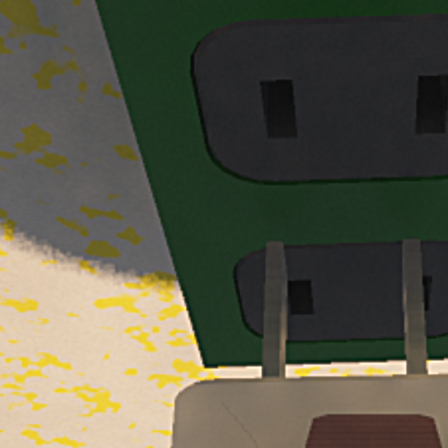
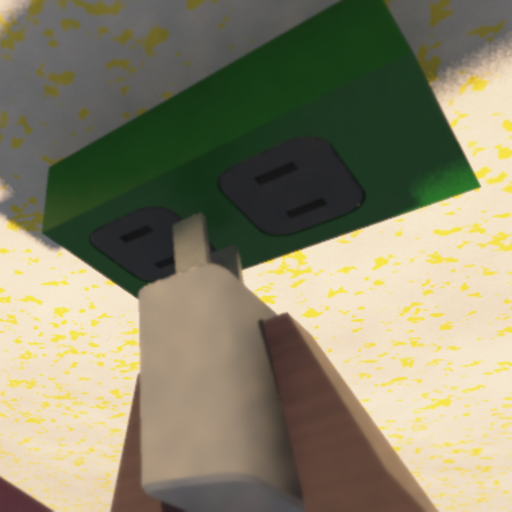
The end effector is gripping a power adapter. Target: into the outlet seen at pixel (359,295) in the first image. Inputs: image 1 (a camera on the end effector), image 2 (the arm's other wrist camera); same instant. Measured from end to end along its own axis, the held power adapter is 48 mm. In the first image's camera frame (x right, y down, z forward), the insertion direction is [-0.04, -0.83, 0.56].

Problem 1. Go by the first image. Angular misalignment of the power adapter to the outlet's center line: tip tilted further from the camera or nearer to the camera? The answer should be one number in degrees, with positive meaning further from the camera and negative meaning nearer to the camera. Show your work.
Tip at [344, 255]
10 mm back along its center line: [345, 349]
If it were straight, that would be at [346, 349]
The difference has a component of 0.0 px nearer to the camera
At about 5.11 px/mm, that's 0.0 / 5.11 = 0.0 mm
Its rear end leans asin(0.0 / 10) = 0° that way
Answer: 0
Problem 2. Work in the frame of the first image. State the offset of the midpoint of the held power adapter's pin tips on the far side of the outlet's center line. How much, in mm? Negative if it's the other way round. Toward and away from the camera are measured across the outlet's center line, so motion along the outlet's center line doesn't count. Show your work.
The first image: tip at [344, 255], outlet at [359, 295]
The second image: tip at [205, 235], outlet at [153, 247]
Let g be the gap along the axis, d the offset away from the first image's camera, and s the offset to the right in the first image
s ≈ -1.4 mm
In the first image it looks -3.9 mm out along the axis: 0.87 g + 0.5 d = -3.9
In the second image it looks 10.4 mm across the axis (right is positive): -0.84 d + 0.55 s = 10.4
Solving: g = 3.2 mm, d = -13.3 mm
Answer: -13.3
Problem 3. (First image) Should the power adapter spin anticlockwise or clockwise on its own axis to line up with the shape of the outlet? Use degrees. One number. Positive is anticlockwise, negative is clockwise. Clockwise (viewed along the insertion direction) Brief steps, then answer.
Across its tip, its midline runs from [269, 256] to [418, 253]
Matched to the outlet, that would run from [269, 256] to [418, 253]
So it's rolled about 0°
Answer: 0
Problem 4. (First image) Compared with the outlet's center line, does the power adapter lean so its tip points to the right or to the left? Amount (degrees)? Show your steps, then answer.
Tip at [344, 255]
10 mm back along its center line: [345, 349]
If it were straight, that would be at [346, 349]
The difference has a component of 1.7 px to the left
At about 11.11 px/mm, that's 1.7 / 11.11 = 0.2 mm
Its rear end leans asin(0.2 / 10) = 1° that way, so its tip points to the right
Answer: right, 1°
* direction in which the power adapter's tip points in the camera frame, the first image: [-0.02, -0.83, 0.56]
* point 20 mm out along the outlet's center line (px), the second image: [158, 333]
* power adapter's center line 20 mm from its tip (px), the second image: [216, 326]
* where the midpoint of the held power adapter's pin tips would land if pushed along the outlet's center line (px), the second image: [204, 222]
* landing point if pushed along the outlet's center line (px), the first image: [343, 227]
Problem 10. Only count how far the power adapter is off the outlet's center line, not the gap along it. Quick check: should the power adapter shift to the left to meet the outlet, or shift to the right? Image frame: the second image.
It should shift to the left.
